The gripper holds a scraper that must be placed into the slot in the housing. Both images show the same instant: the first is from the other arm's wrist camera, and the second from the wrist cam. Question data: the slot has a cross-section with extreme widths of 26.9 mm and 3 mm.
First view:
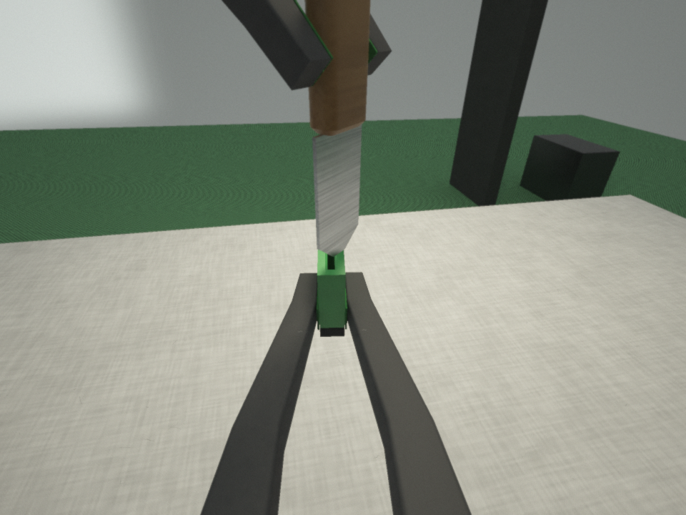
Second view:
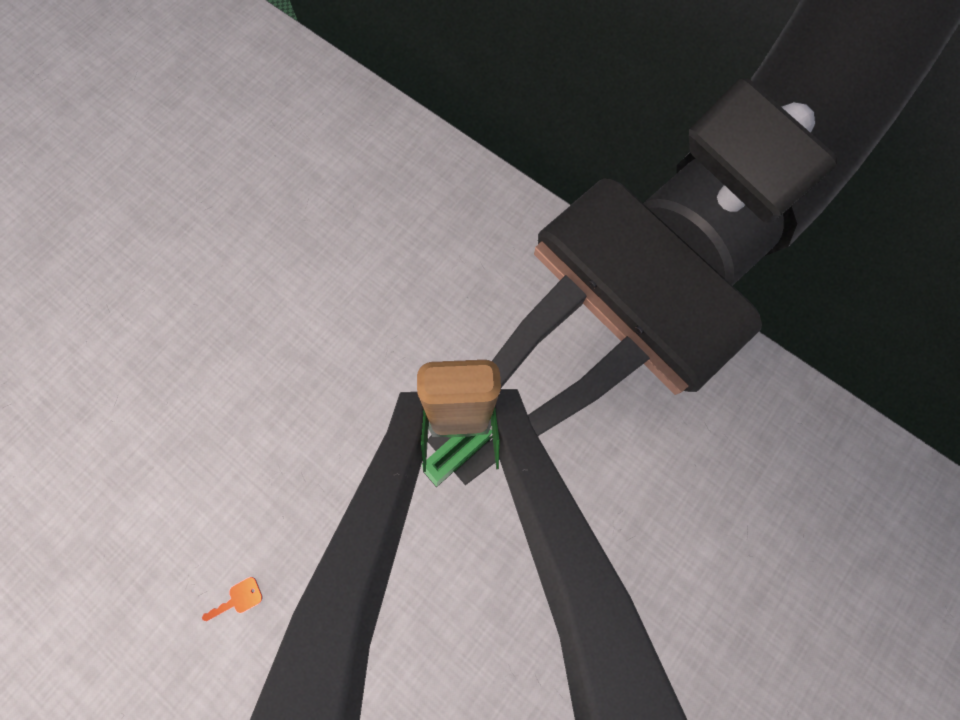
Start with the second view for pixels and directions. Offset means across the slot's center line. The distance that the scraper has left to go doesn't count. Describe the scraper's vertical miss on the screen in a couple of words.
Too far up
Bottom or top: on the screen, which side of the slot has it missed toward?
top
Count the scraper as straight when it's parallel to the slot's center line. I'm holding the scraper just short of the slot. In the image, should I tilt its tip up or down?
Down
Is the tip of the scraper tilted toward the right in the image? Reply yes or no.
yes
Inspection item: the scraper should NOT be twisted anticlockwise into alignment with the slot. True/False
False
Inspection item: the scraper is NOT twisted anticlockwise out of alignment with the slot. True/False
True
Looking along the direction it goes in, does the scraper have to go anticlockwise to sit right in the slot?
Yes
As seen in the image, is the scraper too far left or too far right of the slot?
Too far right
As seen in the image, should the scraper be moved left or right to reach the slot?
Left
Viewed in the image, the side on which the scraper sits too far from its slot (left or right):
Right
